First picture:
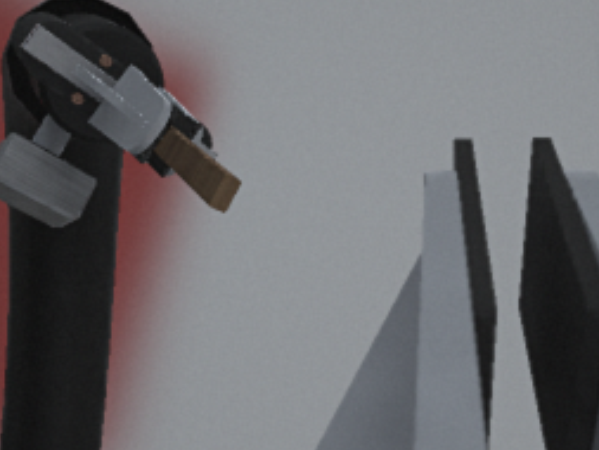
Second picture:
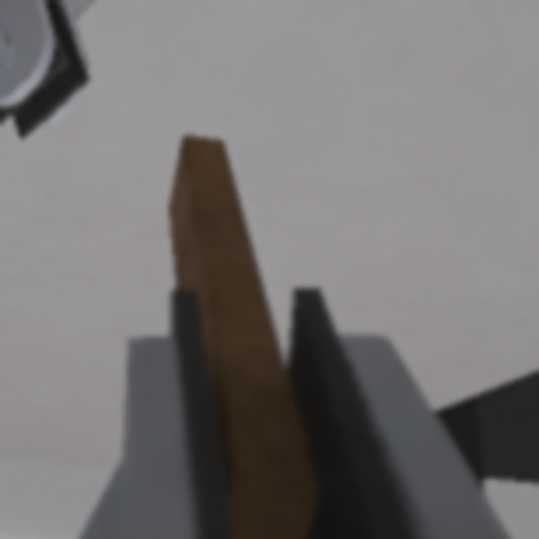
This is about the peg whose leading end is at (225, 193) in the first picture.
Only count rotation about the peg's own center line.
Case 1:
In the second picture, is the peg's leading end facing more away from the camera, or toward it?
away
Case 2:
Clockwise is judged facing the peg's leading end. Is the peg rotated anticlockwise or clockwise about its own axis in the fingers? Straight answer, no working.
anticlockwise
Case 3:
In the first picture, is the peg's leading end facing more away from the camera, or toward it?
toward
